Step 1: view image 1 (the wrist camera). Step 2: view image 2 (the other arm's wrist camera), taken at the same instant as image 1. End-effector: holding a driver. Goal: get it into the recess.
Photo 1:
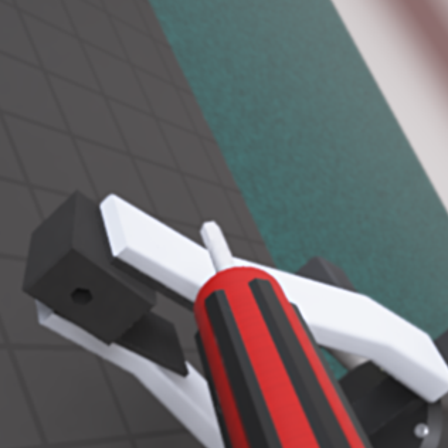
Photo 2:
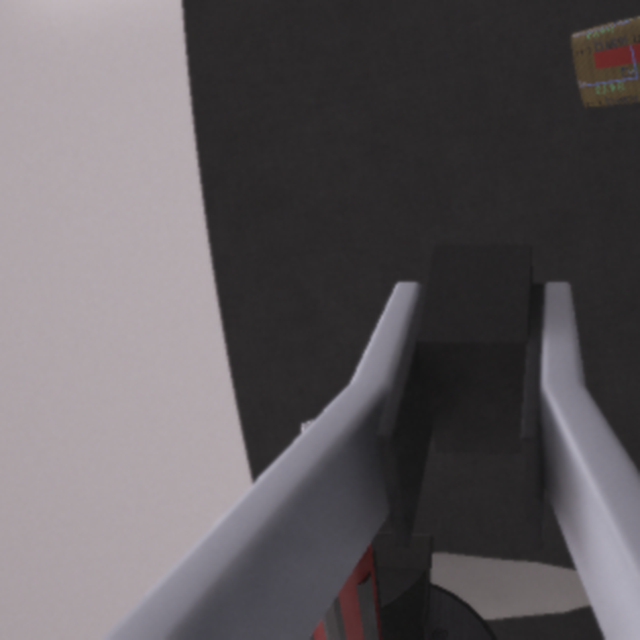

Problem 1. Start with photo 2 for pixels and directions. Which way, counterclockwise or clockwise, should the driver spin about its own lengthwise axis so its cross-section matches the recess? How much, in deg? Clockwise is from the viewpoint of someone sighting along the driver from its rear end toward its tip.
Clockwise, 22 degrees

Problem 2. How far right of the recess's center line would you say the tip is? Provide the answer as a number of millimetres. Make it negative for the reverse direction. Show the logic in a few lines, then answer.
Tip at x=312, y=427, recess at x=495, y=396
Gap along the axis ≈ 0.3 mm
Pushed straight in, it lands at x=311, y=426
Its miss has a component of 186.4 px left
Scale that way ≈ 5.61 px/mm
Offset = 186.4 / 5.61 = 33.2 mm
Answer: -33.2

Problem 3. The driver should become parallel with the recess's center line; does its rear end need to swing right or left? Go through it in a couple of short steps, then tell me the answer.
Tip at x=312, y=427
50 mm back along its center line: x=333, y=567
If it were straight, that would be at x=359, y=577
The difference has a component of 24.0 px left
At about 4.61 px/mm, that's 24.0 / 4.61 = 5.2 mm
Its rear end leans asin(5.2 / 50) = 6° that way, so its tip points right
Answer: Right

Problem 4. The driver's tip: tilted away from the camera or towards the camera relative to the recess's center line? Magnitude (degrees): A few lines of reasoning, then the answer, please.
Tip at x=312, y=427
50 mm back along its center line: x=333, y=567
If it were straight, that would be at x=359, y=577
The difference has a component of 12.7 px away from the camera
At about 3.76 px/mm, that's 12.7 / 3.76 = 3.4 mm
Its rear end leans asin(3.4 / 50) = 4° that way, so its tip points towards the camera
Answer: Towards, 4 degrees
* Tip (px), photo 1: x=209, y=229
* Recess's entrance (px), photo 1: x=81, y=296
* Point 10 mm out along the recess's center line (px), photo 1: x=80, y=321
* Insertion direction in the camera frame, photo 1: [-0.27, -0.59, 0.76]
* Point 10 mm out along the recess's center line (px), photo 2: x=498, y=432
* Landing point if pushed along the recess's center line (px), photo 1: x=209, y=229

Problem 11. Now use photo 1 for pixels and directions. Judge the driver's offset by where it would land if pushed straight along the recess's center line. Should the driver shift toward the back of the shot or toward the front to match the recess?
Toward the back

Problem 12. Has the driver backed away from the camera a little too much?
No
